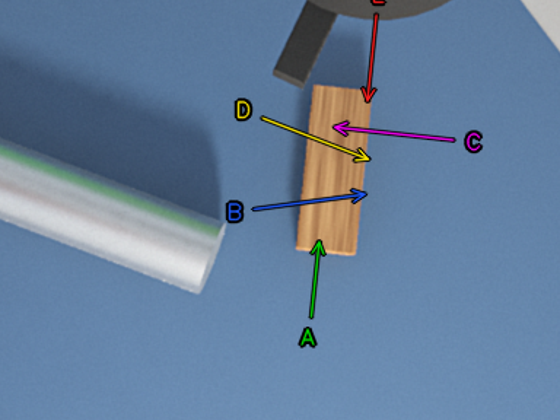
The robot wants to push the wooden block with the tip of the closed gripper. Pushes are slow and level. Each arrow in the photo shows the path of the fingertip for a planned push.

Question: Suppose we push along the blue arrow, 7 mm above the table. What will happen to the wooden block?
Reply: It slides, and turns counterclockwise by about 45° (seen from above).
